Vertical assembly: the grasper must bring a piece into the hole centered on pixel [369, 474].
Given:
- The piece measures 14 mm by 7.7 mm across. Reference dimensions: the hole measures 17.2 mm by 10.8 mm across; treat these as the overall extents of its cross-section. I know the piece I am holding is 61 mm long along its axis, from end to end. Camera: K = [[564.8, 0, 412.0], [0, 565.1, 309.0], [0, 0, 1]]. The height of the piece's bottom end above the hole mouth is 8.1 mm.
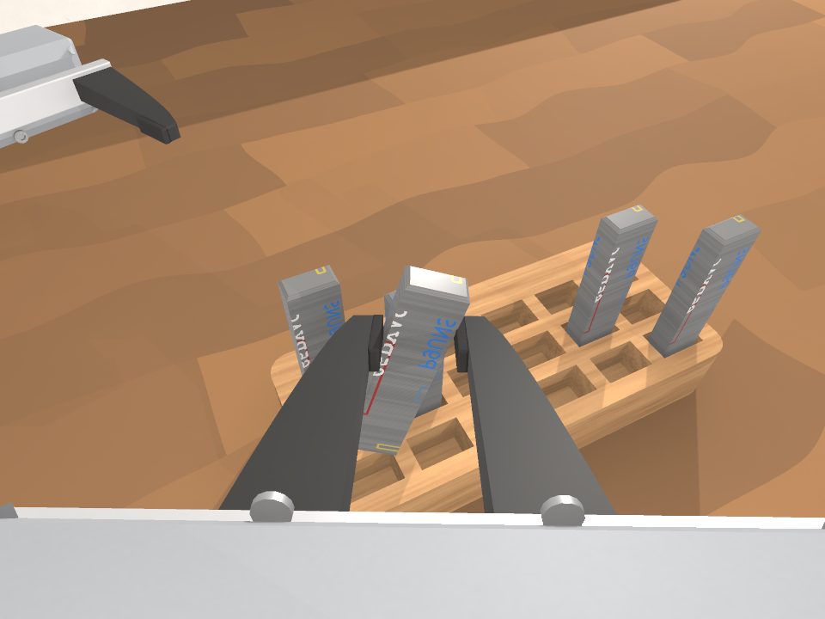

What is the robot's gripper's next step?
Swing the piece's top 17° left and 2° towards the camera, pivoting on its lower end. Turn it 27° counterclockwise, as seen from its top. Shift the piece 1.6 mm left and 5.8 mm towards the camera. Then push it straight in.
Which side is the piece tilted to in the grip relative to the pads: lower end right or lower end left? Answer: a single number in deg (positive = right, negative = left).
-16
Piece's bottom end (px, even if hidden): [371, 441]
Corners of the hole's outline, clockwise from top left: [334, 470], [389, 446], [405, 478], [348, 504]
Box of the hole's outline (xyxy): [334, 446, 405, 504]
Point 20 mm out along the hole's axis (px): [365, 439]
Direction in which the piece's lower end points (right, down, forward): [-0.28, 0.70, 0.66]
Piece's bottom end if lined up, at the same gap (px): [368, 461]
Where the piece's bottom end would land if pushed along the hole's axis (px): [372, 455]
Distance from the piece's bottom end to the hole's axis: 6.0 mm
